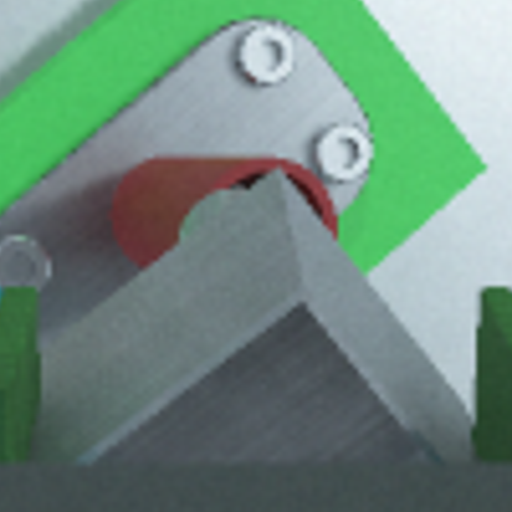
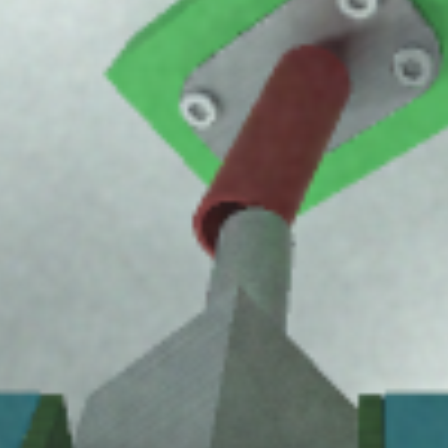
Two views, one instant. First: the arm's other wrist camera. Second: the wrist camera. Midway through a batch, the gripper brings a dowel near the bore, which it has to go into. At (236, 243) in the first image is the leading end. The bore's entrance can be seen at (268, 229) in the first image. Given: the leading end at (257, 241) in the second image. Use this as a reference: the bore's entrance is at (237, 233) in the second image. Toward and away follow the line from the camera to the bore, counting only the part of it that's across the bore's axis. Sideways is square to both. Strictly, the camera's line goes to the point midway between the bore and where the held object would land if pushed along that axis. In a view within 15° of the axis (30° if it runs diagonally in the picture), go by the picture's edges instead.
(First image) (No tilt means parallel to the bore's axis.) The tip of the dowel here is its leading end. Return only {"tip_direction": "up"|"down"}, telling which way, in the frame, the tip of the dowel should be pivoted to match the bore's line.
{"tip_direction": "down"}
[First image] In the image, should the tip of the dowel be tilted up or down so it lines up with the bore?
down
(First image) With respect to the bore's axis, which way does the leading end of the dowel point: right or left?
Right
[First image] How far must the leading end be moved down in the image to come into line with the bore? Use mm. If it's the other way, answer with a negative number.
-1.1
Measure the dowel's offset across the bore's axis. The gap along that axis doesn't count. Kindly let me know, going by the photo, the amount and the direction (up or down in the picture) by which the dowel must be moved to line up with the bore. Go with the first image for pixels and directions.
Up, 1.1 mm
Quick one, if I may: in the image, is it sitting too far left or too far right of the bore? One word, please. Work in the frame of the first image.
left
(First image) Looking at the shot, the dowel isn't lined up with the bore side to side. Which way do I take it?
Right
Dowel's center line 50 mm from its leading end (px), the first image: (254, 417)
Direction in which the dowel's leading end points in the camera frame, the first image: [-0.03, -0.34, 0.94]
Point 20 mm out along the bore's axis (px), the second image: (192, 324)
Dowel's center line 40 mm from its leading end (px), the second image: (231, 401)
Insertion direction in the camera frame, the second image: [0.22, -0.68, 0.70]
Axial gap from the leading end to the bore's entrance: 2.7 mm
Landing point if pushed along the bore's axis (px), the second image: (262, 230)
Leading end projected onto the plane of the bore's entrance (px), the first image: (229, 242)
